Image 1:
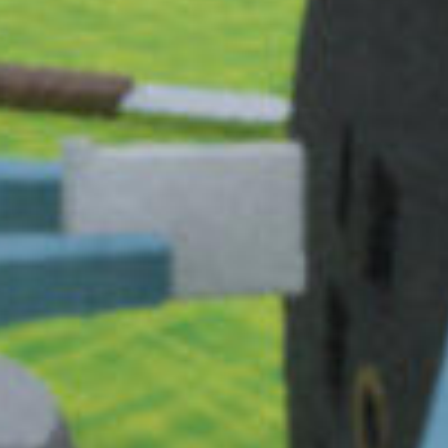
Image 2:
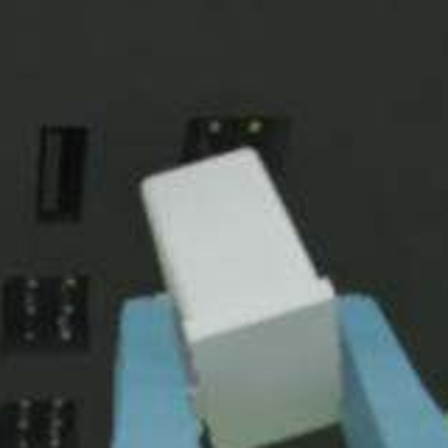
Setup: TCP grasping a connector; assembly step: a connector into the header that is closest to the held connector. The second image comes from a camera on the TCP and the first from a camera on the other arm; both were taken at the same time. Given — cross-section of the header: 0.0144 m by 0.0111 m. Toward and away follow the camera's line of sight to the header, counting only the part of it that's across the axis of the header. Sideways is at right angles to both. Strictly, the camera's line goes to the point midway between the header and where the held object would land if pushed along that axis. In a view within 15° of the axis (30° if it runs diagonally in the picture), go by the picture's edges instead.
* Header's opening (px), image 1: (381, 237)
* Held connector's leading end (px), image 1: (292, 217)
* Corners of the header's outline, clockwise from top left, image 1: (373, 148), (399, 187), (390, 330), (365, 283)
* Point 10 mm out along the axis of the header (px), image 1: (277, 241)
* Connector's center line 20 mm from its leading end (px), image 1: (76, 225)
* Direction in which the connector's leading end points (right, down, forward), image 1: [0.92, -0.03, 0.40]
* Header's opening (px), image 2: (230, 175)
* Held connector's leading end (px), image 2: (209, 219)
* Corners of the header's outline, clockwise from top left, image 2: (187, 115), (295, 116), (269, 228), (168, 230)
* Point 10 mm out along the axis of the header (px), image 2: (254, 239)
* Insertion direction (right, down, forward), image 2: [-0.03, -0.64, 0.77]
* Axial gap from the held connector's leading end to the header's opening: 0.008 m
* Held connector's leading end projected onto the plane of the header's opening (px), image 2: (192, 168)
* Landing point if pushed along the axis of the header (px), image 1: (372, 214)
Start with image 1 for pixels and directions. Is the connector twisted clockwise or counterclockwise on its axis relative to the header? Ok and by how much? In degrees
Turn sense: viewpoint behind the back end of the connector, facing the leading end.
Counterclockwise, 18 degrees
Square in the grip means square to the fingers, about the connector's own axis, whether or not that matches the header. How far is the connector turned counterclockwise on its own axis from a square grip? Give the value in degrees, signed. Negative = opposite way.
+18
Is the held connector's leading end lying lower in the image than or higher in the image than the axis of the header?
Higher
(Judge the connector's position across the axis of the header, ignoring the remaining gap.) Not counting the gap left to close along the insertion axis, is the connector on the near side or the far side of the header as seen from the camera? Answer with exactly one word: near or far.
far
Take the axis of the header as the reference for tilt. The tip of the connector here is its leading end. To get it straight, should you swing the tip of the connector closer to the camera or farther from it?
closer
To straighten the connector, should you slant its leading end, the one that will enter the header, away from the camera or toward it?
toward
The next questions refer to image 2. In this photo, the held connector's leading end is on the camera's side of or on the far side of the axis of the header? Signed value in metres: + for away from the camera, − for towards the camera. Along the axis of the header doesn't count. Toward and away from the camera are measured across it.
-0.002
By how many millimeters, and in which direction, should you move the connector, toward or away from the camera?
2 mm away from the camera
